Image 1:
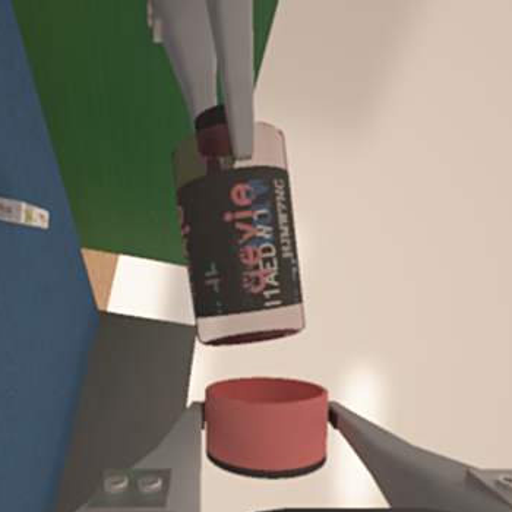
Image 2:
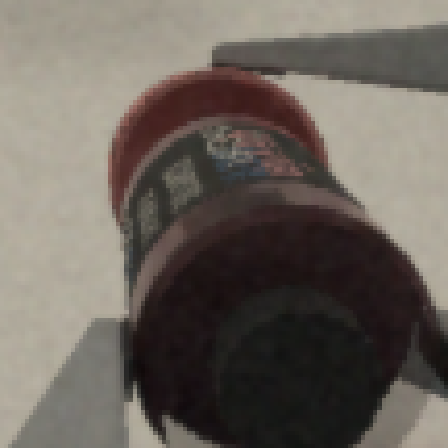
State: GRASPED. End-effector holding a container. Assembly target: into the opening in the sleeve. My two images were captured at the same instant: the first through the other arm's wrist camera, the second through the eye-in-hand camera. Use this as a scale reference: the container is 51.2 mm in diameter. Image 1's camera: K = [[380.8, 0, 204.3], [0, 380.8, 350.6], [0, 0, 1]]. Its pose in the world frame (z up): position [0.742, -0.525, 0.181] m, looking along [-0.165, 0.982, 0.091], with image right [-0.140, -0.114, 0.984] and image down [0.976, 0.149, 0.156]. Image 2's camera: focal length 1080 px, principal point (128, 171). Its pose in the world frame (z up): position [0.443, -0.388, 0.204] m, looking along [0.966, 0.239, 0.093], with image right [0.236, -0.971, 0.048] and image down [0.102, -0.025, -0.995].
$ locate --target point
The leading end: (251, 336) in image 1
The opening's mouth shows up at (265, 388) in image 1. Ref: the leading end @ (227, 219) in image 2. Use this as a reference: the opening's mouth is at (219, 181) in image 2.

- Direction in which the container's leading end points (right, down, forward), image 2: [-0.03, -0.22, 0.97]
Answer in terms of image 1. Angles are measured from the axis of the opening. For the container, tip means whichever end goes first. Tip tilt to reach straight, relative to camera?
2° toward the camera.
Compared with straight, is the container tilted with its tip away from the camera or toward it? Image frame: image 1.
It's tilted with its tip away from the camera.
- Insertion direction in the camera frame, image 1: [0.01, 0.99, 0.13]
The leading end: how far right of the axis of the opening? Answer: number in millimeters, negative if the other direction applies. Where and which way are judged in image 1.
-7
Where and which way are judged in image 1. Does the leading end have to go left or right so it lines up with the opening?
Right
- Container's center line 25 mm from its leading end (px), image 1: (244, 284)
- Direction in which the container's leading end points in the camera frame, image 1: [0.15, 0.98, 0.14]
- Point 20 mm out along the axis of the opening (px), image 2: (229, 189)
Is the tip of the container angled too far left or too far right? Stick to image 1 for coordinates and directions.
Too far right
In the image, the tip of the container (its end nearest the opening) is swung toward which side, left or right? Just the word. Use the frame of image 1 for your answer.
right
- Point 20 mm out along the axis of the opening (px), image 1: (265, 347)
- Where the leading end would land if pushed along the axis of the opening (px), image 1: (251, 388)
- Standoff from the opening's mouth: 25 mm
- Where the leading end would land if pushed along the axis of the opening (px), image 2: (215, 206)
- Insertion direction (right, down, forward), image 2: [-0.03, -0.09, 1.00]
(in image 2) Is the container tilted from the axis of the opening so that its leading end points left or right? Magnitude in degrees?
0 degrees
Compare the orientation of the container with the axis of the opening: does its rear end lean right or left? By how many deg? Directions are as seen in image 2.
0 degrees
